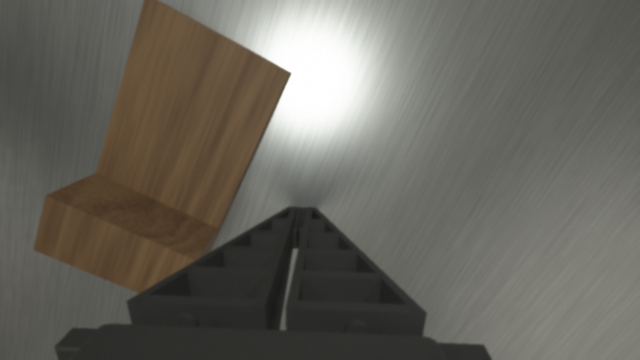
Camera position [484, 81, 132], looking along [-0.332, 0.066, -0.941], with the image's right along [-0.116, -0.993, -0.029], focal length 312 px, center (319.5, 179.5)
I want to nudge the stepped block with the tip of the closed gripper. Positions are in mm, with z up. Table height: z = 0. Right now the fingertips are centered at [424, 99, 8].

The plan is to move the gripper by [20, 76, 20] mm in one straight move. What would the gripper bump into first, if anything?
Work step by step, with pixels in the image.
Path of the gripper's tip: [302, 216] to [88, 210]
Height above the table: 8 mm to 28 mm
After 25 mm, a finger hits the stepped block at [189, 257].
Answer: The stepped block

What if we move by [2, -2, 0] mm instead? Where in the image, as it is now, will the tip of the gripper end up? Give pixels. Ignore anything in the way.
[305, 211]
